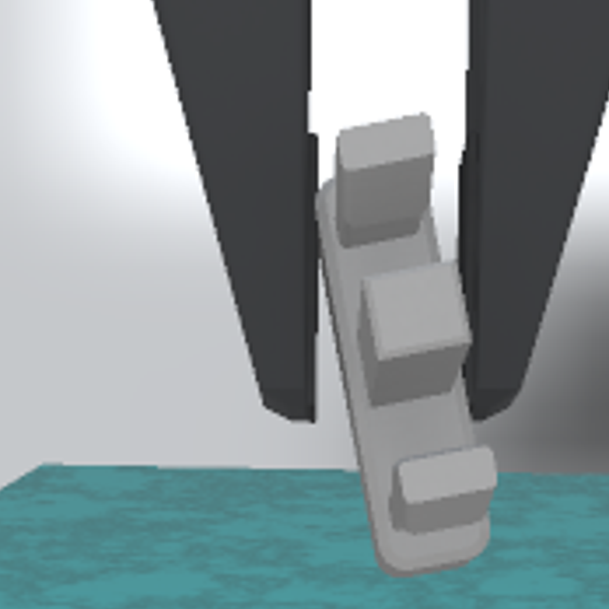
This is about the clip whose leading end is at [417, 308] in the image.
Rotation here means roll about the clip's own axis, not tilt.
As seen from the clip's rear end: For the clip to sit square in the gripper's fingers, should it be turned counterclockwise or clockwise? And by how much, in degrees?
11° counterclockwise
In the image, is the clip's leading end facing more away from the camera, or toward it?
Toward
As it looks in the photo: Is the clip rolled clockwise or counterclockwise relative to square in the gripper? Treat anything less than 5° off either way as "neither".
Counterclockwise
